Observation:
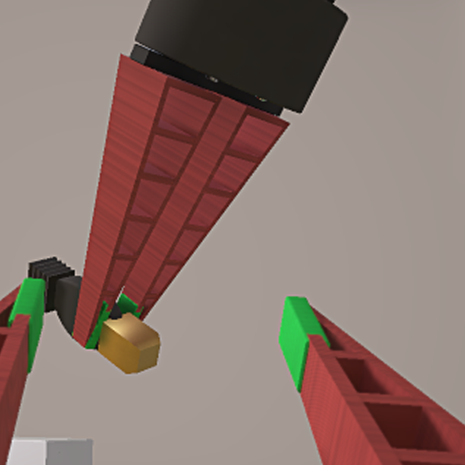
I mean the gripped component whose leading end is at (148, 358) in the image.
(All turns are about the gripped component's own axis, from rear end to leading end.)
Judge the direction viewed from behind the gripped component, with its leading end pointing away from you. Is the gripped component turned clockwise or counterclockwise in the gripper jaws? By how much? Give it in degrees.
clockwise, 17.0°

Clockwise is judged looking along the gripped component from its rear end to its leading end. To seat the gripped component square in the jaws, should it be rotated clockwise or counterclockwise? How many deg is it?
counterclockwise, 17.0°

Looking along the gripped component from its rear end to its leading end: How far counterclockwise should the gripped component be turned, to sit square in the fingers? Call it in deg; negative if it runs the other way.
17.0

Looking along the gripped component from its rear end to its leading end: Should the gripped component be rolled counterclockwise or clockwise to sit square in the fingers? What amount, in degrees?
counterclockwise, 17.0°
